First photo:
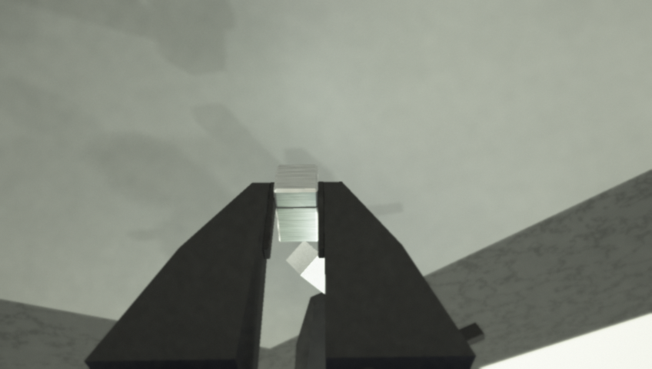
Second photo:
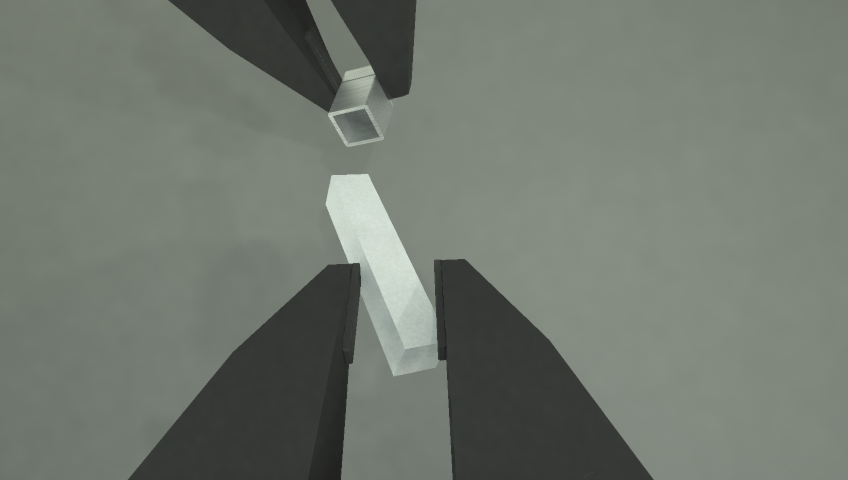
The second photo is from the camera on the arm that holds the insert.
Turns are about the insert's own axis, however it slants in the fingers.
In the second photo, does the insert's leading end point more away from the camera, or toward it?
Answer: Away
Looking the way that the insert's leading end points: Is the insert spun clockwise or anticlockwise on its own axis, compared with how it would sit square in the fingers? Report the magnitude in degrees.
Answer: Clockwise, 18.9°
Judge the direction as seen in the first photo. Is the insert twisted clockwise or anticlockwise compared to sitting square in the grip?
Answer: Anticlockwise
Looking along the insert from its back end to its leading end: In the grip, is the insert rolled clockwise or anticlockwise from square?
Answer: Clockwise
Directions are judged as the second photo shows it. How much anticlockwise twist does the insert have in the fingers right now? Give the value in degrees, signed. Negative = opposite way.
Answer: -18.9
